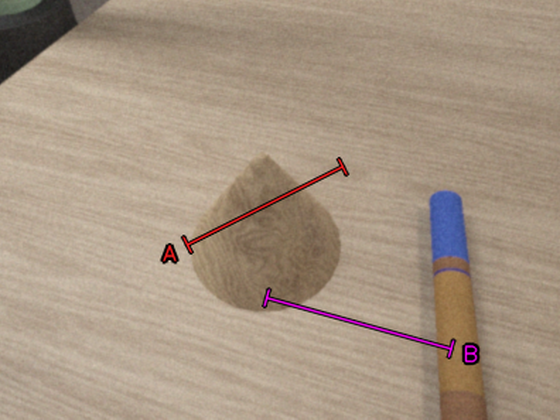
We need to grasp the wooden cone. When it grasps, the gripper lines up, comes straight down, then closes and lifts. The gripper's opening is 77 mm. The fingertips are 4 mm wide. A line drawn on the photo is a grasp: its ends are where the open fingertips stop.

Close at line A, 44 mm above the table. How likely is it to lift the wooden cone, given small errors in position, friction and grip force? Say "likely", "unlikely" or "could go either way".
unlikely
